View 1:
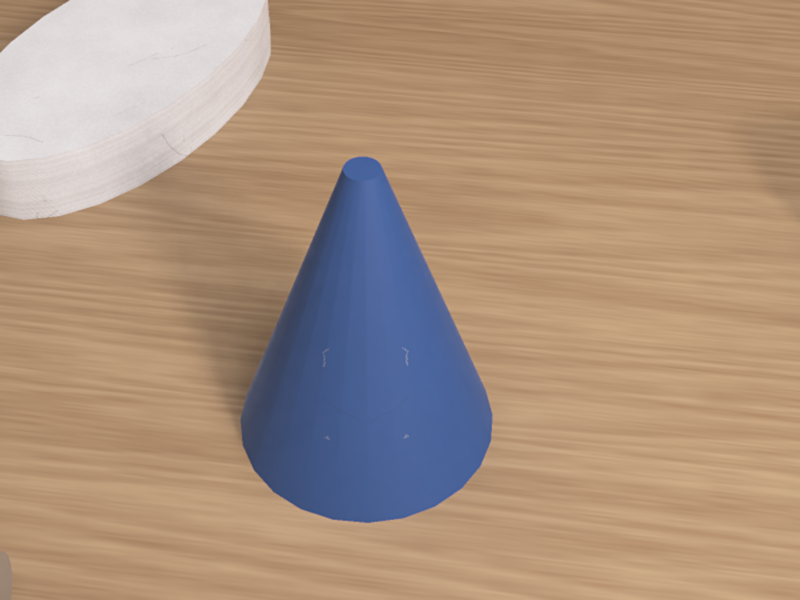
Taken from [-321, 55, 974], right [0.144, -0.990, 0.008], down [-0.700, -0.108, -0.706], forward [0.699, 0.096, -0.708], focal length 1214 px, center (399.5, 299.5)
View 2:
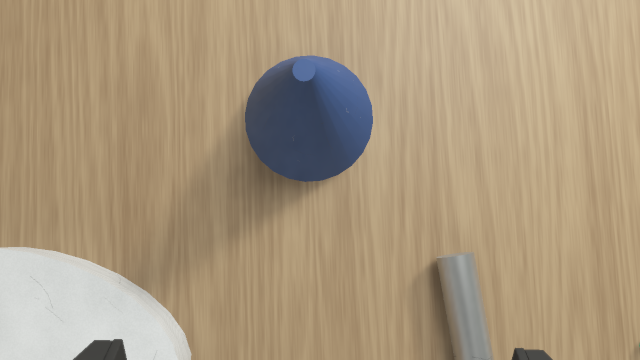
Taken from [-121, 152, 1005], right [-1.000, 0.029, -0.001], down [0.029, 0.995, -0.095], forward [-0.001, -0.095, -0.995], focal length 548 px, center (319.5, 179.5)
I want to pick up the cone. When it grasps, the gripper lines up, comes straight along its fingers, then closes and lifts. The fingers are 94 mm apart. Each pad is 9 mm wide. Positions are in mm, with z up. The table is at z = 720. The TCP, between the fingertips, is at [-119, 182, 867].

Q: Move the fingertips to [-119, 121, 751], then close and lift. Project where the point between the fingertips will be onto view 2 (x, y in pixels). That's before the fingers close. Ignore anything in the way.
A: [314, 165]

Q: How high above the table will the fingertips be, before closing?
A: 31 mm

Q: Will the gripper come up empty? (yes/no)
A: yes

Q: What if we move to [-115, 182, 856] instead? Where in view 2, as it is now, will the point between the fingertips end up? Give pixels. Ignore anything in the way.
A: [301, 346]

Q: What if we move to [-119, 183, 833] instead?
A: [318, 335]
